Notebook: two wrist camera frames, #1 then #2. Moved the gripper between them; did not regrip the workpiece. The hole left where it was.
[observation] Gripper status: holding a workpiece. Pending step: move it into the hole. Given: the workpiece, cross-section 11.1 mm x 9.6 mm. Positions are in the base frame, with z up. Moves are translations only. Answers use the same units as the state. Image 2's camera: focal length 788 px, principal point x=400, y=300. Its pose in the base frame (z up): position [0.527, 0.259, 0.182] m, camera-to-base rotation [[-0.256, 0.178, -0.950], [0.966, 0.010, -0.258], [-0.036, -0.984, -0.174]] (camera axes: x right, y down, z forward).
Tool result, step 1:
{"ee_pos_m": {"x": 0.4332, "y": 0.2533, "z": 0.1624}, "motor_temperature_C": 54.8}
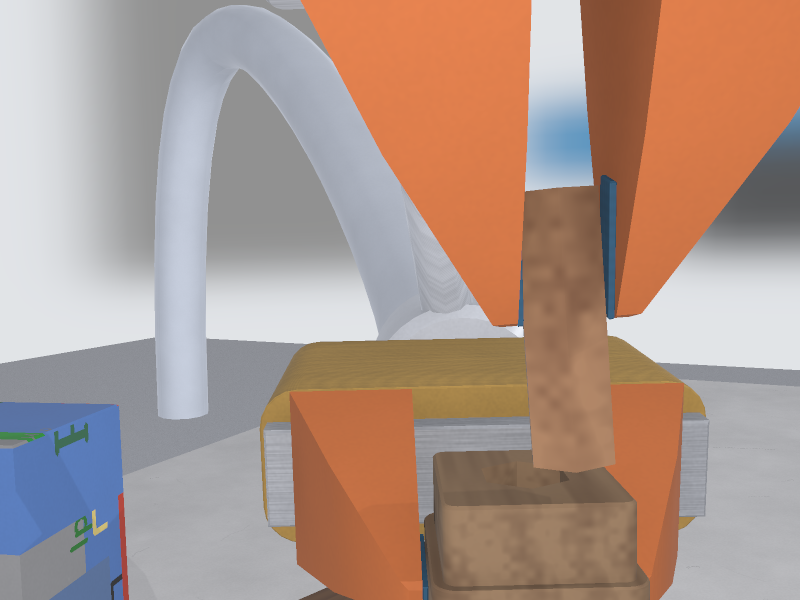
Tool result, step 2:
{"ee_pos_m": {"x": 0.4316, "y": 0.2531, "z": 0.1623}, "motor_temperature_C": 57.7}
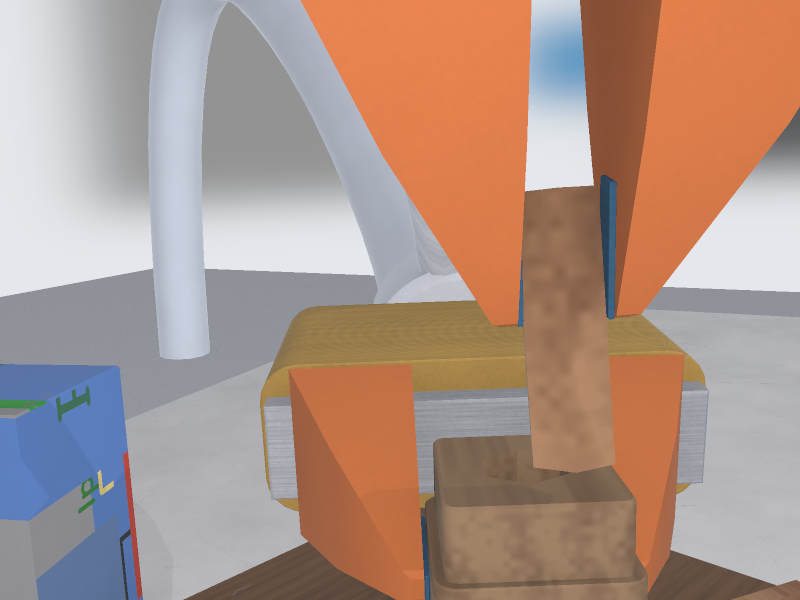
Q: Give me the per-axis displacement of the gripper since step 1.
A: {"x": -0.0016, "y": -0.0002, "z": -0.0001}
